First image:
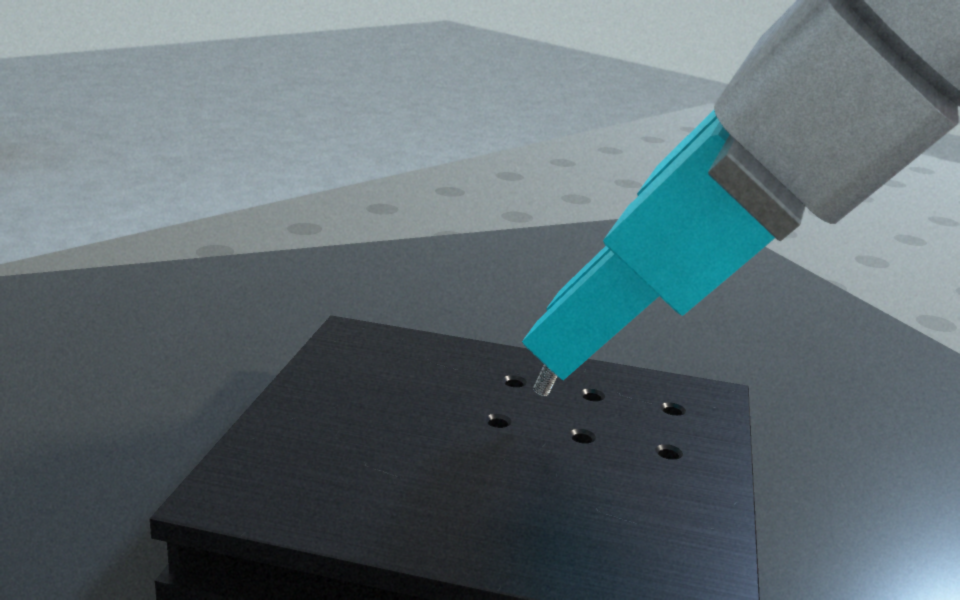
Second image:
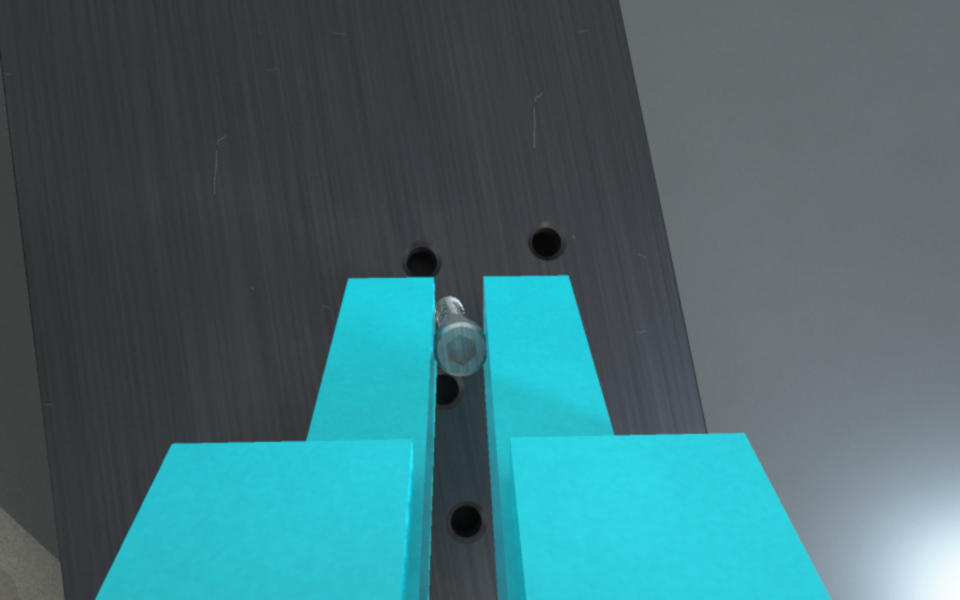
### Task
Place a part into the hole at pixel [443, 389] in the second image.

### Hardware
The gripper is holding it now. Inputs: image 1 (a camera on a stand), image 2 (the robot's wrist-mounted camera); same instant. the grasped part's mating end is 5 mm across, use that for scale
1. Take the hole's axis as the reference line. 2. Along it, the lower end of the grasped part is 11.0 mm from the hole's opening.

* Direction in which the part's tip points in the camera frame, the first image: [-0.33, 0.81, 0.49]
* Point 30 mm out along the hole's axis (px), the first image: (594, 344)
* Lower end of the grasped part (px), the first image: (540, 391)
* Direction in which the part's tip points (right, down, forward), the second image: [-0.10, -0.17, 0.98]
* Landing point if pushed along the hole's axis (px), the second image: (444, 315)
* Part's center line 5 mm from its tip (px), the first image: (547, 377)
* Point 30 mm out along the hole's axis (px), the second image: (455, 388)
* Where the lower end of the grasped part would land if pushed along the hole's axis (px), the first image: (537, 423)

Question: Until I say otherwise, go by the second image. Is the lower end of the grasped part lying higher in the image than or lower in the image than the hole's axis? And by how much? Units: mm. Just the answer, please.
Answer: Higher, 14.1 mm

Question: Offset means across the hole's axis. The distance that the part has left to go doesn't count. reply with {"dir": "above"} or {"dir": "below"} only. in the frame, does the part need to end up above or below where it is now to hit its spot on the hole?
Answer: {"dir": "below"}
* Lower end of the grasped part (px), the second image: (448, 309)
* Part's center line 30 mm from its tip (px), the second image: (460, 347)
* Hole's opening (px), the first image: (582, 436)

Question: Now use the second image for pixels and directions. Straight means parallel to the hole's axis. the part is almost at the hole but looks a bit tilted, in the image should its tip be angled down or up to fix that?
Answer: its tip should be angled down.
